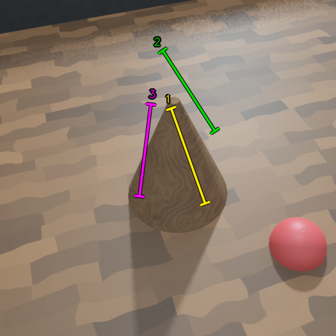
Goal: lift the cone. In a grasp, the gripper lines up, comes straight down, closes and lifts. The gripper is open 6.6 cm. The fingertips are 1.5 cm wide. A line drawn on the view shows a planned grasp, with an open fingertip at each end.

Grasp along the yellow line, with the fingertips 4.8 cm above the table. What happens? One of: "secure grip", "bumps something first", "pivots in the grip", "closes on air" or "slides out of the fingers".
secure grip
